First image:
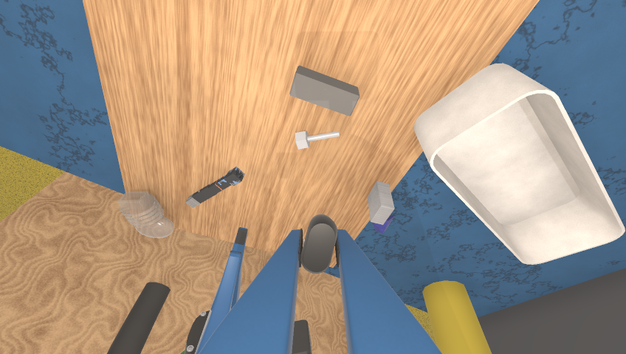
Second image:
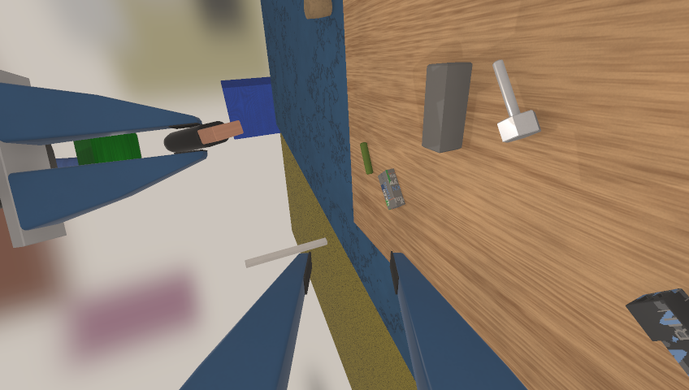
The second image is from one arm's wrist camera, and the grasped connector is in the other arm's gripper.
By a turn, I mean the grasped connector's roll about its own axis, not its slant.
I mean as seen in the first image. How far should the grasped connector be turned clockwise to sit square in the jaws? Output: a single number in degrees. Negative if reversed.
-15
